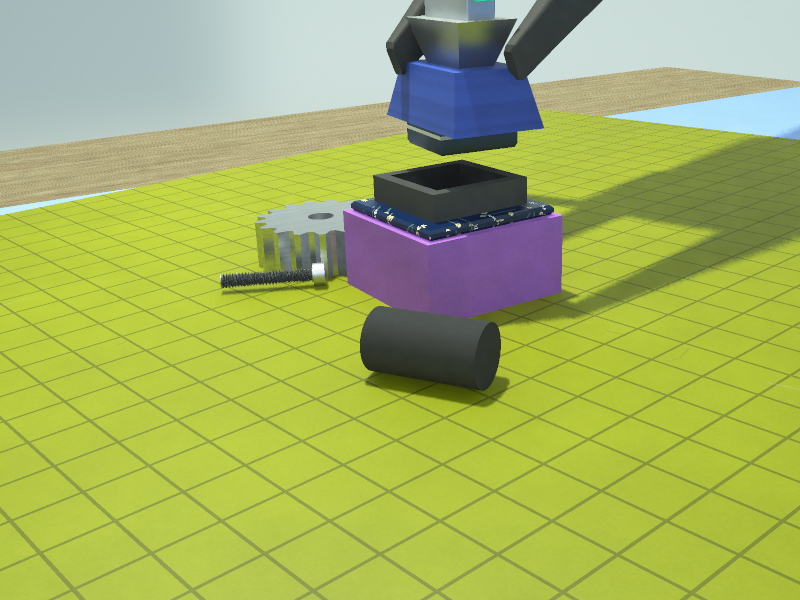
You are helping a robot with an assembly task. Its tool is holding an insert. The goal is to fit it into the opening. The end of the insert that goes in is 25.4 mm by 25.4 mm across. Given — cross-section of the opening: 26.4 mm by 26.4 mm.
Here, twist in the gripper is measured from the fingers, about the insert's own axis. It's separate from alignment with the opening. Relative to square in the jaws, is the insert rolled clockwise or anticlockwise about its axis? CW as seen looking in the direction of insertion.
clockwise
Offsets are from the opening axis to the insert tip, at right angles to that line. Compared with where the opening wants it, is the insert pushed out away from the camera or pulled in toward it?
Pushed out
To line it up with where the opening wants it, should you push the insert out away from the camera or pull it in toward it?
Pull in
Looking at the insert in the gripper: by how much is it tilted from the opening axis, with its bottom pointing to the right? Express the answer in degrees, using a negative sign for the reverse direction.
0
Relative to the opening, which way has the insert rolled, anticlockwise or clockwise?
clockwise
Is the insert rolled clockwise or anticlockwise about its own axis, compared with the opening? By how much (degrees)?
clockwise, 9°
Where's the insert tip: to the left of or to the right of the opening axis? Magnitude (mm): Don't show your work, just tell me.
right, 4 mm
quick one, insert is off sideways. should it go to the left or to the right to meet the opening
to the left
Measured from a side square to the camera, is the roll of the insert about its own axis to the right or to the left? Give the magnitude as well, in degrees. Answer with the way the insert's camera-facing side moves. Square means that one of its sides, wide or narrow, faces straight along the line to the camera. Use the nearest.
right, 26°
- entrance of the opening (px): [448, 176]
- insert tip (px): [461, 144]
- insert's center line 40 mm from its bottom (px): [458, 10]
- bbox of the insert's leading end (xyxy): [410, 134, 514, 156]
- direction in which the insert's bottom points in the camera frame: [0.04, 0.94, 0.35]
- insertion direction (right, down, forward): [0.04, 0.94, 0.35]
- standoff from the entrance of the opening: 9 mm
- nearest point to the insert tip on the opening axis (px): [447, 147]
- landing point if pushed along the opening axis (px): [461, 173]
